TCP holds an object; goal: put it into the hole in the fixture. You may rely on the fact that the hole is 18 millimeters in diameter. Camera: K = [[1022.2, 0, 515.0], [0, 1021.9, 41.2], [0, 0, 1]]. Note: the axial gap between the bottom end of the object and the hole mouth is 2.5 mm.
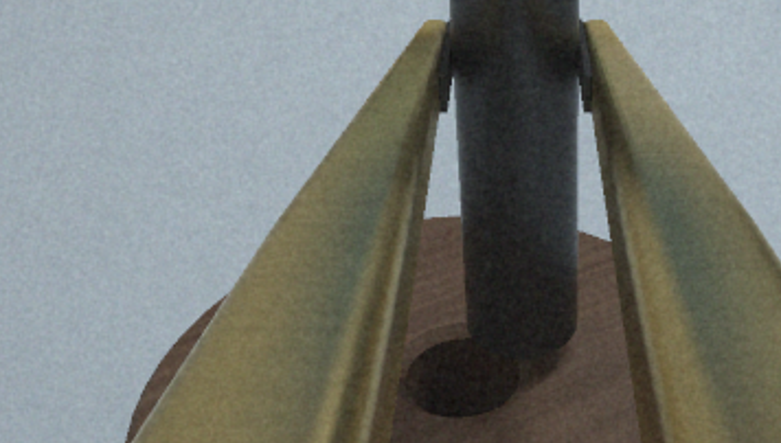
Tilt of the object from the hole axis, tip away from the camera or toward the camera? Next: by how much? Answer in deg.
2.1° away
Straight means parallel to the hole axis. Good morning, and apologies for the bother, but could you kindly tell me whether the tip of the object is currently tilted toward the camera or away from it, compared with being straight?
Away
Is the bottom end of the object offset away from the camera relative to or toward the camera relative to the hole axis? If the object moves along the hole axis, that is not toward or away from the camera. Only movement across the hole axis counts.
away
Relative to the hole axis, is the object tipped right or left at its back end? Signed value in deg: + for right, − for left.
0.8
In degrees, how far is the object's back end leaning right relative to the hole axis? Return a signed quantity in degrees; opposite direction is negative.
0.8
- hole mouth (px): (462, 366)
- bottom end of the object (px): (522, 329)
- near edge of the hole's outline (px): (462, 408)
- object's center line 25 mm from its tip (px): (519, 197)
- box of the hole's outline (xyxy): [404, 329, 519, 408]
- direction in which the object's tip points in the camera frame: [0.02, 0.91, 0.42]
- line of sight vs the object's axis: 49.2°
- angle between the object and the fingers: 86.5°
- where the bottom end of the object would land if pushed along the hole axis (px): (522, 342)
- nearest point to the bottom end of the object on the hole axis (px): (461, 354)
